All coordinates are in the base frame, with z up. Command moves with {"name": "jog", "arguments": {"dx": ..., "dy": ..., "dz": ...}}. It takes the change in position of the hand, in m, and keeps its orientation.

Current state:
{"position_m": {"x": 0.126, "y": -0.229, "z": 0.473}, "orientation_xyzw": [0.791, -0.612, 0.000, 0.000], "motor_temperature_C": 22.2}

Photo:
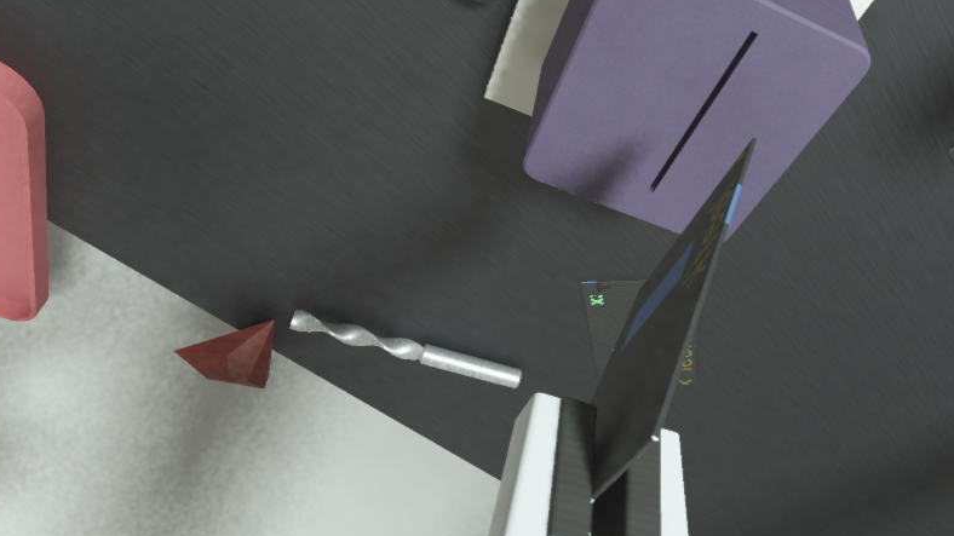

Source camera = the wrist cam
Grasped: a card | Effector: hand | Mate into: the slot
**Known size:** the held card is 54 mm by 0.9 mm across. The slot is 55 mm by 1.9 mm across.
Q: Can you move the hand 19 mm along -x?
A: {"name": "jog", "arguments": {"dx": -0.019, "dy": 0.000, "dz": 0.000}}

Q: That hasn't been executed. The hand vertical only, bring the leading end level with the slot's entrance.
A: {"name": "jog", "arguments": {"dx": 0.000, "dy": 0.000, "dz": -0.037}}
